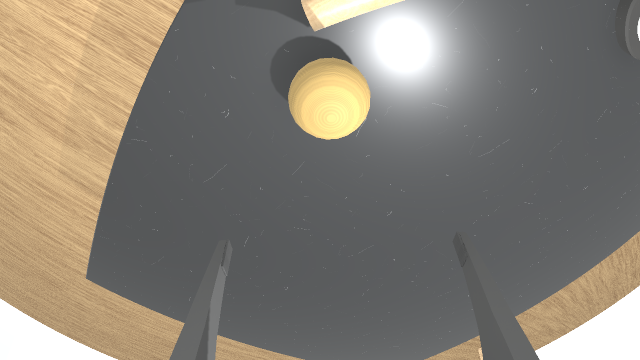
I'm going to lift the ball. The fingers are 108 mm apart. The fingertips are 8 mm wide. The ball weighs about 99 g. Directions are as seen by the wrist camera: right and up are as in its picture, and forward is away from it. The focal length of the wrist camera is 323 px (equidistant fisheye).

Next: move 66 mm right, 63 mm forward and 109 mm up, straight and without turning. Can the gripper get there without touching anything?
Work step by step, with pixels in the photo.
Path of the gripper's tip: (345, 242) to (430, 66)
Height above the table: 185 mm to 67 mm
Nothing is in the way.
Answer: Yes.

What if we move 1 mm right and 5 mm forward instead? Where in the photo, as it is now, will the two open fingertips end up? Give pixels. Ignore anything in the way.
(235, 242) and (451, 235)

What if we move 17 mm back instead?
(220, 251) and (469, 242)

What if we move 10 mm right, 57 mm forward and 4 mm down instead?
(269, 232) and (433, 226)

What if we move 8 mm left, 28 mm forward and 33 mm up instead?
(229, 174) and (423, 169)
